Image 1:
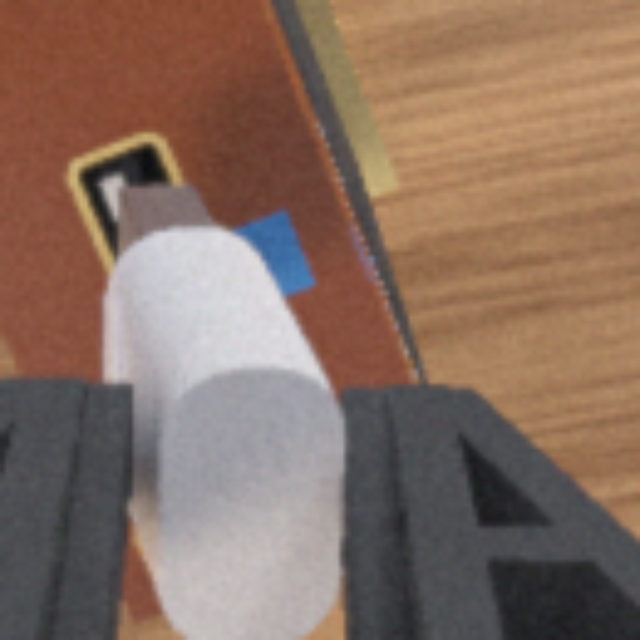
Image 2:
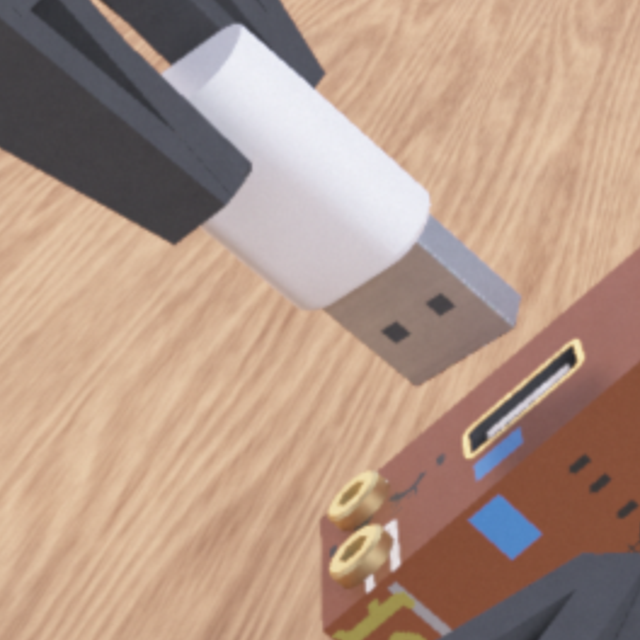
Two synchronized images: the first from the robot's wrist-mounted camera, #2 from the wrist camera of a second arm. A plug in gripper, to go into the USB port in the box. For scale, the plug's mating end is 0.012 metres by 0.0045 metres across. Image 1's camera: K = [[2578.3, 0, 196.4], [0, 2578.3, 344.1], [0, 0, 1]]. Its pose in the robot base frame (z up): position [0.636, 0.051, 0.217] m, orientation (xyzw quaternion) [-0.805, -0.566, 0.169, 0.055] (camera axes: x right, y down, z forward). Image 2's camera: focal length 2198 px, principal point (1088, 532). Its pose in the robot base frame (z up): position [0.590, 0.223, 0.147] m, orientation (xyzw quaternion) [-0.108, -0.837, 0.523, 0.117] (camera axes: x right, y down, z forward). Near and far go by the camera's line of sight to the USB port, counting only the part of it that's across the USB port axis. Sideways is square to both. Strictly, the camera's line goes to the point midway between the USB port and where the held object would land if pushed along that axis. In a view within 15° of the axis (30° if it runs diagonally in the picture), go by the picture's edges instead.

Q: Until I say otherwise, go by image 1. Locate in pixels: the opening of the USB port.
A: (153, 245)
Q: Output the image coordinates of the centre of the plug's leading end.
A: (155, 280)
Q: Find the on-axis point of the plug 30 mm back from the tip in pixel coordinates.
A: (242, 489)
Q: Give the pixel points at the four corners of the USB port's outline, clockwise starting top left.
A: (74, 169), (154, 138), (229, 318), (151, 348)
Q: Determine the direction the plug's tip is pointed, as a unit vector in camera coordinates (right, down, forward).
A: [-0.16, -0.36, 0.92]
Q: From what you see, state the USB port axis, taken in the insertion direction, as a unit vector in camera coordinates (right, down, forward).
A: [-0.04, -0.38, 0.92]
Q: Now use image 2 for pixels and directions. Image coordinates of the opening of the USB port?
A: (522, 398)
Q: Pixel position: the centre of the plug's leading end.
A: (469, 342)
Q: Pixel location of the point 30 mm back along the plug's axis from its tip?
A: (199, 109)
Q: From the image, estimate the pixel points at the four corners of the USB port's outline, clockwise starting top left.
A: (467, 432), (573, 342), (579, 363), (471, 456)
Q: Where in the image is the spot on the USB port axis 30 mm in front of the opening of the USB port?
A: (269, 156)
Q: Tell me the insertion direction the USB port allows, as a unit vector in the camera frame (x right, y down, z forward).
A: [0.57, 0.64, 0.52]
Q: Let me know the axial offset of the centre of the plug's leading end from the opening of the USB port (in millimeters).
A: 7 mm
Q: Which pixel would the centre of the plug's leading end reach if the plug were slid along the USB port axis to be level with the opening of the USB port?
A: (525, 396)
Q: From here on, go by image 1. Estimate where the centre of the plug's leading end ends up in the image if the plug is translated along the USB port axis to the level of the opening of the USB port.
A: (152, 239)
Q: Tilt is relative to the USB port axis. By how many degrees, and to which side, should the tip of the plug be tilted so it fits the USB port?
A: 7° to the right
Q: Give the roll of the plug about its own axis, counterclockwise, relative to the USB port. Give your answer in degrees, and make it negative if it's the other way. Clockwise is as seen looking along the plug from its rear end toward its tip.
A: -22
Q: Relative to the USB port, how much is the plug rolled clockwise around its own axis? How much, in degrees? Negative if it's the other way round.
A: 22
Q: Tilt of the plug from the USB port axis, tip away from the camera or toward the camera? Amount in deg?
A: away, 1°
